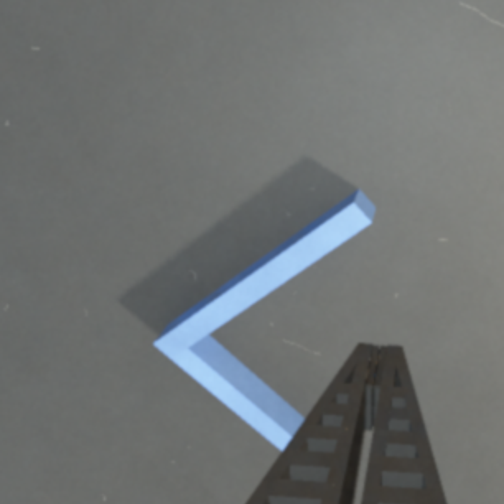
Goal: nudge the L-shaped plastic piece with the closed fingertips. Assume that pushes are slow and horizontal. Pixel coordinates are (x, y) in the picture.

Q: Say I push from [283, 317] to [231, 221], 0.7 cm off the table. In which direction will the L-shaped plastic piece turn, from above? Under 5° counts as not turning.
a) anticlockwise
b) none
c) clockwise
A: a
